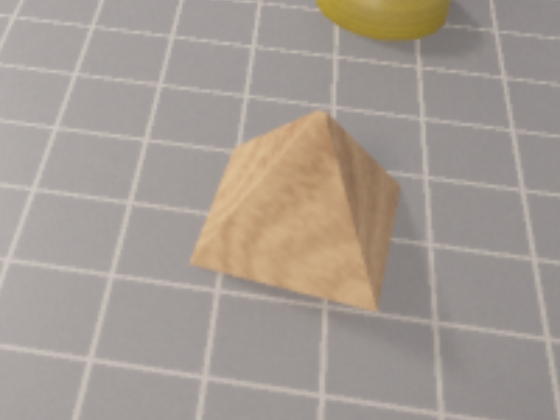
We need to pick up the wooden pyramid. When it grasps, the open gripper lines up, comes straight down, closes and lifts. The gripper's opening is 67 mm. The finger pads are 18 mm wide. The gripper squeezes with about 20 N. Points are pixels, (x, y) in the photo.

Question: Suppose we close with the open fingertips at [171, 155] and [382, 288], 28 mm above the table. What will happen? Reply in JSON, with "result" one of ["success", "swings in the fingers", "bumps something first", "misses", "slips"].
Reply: {"result": "misses"}
